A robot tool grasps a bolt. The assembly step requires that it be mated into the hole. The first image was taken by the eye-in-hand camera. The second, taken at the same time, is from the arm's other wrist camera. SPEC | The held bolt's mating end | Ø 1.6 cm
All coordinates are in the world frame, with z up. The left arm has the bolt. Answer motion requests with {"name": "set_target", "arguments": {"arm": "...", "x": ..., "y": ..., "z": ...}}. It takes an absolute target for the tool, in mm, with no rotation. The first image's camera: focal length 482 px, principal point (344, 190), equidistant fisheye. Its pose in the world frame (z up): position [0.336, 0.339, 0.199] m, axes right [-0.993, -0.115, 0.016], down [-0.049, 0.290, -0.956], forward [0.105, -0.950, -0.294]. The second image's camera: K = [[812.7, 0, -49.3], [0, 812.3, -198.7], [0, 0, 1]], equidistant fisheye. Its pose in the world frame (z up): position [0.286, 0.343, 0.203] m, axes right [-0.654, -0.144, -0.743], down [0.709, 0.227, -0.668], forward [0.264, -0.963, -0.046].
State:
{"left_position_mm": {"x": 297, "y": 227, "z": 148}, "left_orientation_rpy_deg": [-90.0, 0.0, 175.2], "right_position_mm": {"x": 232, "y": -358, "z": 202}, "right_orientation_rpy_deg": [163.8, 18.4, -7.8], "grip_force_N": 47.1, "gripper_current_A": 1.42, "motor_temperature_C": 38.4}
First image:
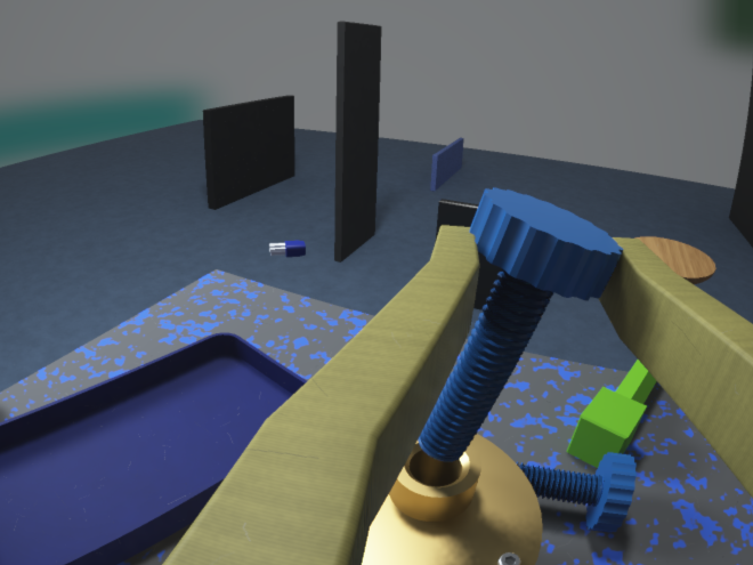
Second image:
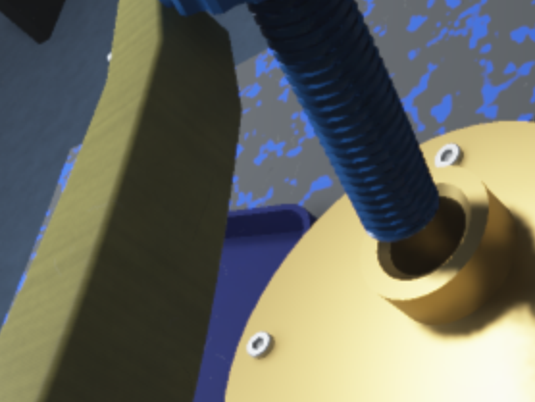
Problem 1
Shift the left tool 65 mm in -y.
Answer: {"name": "set_target", "arguments": {"arm": "left", "x": 297, "y": 162, "z": 148}}
